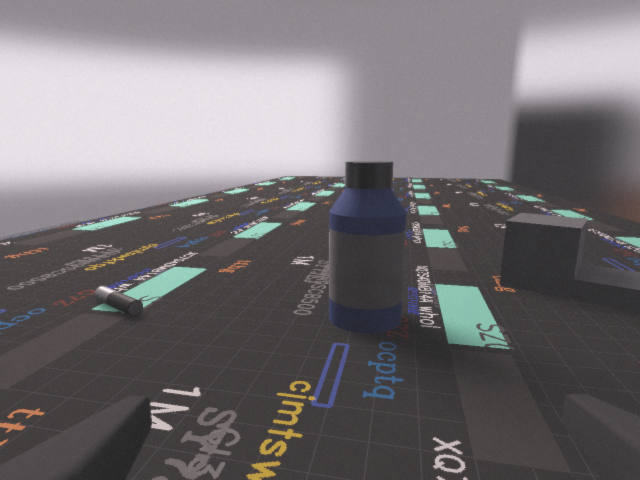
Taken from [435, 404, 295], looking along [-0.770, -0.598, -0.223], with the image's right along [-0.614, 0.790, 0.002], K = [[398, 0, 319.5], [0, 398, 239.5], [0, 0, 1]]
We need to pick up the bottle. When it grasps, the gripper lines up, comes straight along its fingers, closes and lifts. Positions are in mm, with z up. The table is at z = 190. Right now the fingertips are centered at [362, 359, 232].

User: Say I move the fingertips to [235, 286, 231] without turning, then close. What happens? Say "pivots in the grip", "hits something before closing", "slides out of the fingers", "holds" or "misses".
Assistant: holds

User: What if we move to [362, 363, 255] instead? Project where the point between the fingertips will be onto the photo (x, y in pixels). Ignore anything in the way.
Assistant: [372, 328]
